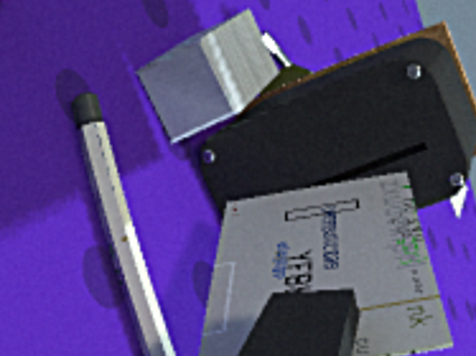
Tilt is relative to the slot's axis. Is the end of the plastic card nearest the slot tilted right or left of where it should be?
left
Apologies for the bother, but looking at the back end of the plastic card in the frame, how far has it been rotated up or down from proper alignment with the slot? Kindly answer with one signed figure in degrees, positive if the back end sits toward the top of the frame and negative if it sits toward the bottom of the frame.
-7°
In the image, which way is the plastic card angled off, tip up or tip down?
Tip up
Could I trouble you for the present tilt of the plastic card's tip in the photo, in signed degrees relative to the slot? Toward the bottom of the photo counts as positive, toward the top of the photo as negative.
-7°
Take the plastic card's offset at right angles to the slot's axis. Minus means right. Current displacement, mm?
6 mm
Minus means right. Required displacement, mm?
-6 mm
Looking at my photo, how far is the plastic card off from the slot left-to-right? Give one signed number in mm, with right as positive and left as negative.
-6 mm
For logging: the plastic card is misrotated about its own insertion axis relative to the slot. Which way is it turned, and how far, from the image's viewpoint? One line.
clockwise 16 degrees
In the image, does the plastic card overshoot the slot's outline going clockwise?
Yes.
